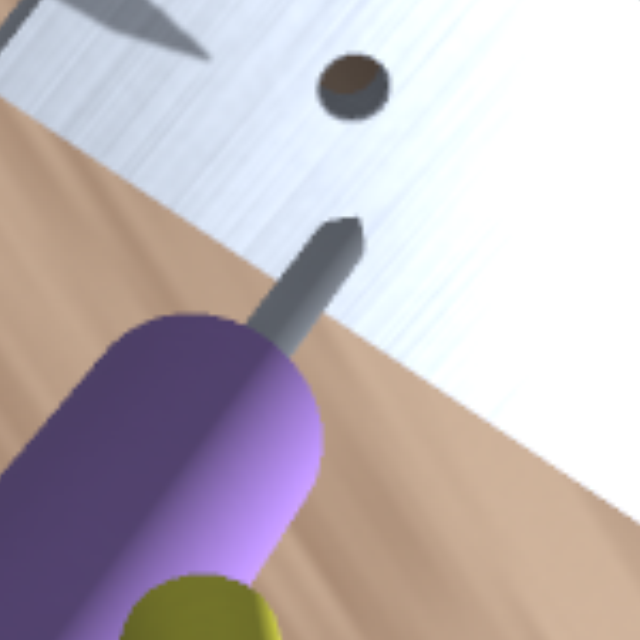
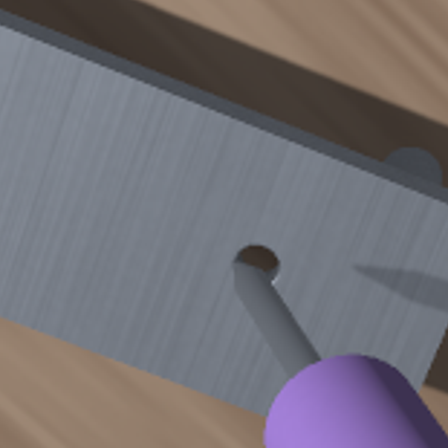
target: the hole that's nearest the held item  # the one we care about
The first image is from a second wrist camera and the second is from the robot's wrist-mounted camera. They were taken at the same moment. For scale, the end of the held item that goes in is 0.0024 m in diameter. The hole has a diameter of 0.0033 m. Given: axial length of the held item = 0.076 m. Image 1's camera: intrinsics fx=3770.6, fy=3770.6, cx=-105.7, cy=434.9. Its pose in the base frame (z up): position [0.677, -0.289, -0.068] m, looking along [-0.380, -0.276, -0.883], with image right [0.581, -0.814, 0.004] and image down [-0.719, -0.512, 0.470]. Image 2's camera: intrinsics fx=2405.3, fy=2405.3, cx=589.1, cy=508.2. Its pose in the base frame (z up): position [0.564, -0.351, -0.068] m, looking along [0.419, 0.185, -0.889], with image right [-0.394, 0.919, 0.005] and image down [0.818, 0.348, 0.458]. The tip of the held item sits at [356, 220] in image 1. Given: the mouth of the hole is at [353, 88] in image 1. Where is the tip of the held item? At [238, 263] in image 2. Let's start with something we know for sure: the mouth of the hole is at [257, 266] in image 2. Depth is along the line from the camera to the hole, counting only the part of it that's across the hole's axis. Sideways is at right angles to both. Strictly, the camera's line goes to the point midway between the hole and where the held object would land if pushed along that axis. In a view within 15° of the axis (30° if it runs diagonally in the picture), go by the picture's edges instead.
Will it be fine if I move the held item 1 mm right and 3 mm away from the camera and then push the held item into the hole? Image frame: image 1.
No. That move goes the wrong way. Tilt the held item's rear end 16.9 degrees right and 11.7 degrees away from the camera, pivoting on its tip. Shift the held item 1 mm right and 3 mm towards the camera. Then guide it straight in.
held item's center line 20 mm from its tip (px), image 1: [248, 366]
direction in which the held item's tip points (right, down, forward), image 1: [0.33, -0.35, 0.87]
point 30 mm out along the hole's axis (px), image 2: [200, 442]
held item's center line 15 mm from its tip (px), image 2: [292, 347]
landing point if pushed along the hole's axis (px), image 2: [251, 224]
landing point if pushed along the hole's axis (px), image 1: [338, 151]
